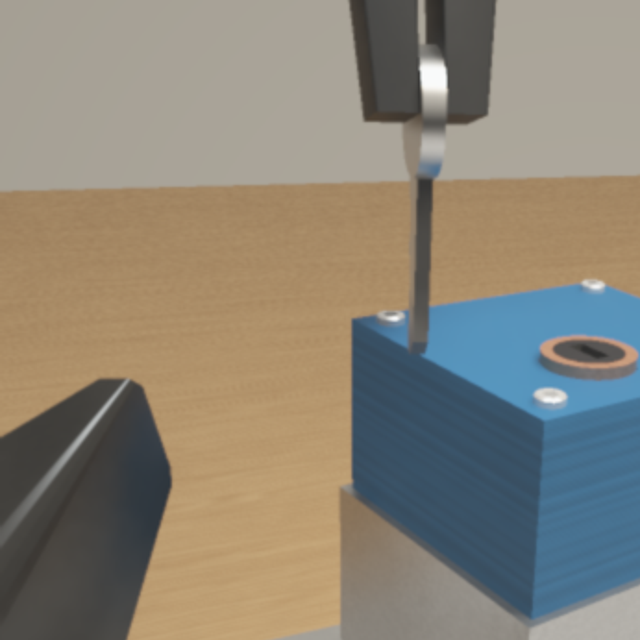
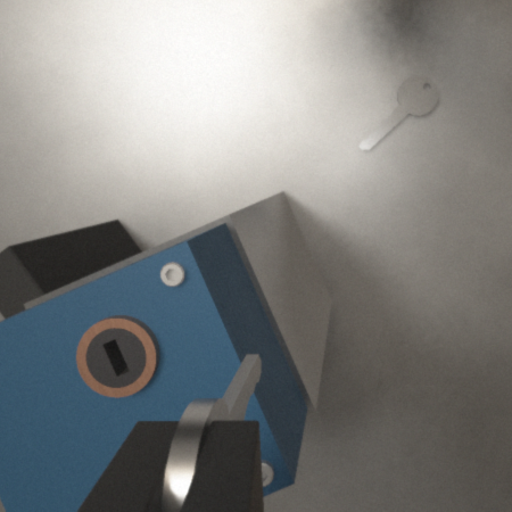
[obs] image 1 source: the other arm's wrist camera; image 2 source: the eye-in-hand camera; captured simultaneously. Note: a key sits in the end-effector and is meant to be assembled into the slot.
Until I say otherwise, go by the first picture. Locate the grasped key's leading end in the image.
(416, 351)

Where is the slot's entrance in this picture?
(589, 351)

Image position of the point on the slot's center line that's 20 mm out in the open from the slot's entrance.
(597, 242)

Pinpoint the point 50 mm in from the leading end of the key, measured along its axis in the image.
(424, 50)

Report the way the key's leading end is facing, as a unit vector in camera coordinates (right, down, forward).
[-0.08, 0.93, 0.35]

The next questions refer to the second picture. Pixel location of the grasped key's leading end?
(255, 366)

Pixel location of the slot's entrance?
(116, 357)

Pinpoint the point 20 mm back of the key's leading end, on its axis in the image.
(234, 409)

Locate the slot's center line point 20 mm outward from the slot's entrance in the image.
(67, 398)

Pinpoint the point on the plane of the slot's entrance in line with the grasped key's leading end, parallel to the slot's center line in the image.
(255, 365)

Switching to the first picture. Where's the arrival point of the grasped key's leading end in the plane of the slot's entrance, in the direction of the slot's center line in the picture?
(416, 352)

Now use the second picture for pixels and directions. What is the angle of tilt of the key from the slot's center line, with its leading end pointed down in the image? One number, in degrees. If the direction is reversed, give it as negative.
0

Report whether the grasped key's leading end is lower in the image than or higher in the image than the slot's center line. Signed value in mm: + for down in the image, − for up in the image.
1.7

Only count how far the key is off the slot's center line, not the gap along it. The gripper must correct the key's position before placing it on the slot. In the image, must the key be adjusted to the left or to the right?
To the left

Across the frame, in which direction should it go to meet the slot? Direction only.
left

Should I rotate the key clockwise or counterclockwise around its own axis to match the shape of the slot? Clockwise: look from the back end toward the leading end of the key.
Counterclockwise

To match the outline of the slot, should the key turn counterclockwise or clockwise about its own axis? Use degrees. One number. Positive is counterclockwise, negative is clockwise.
23
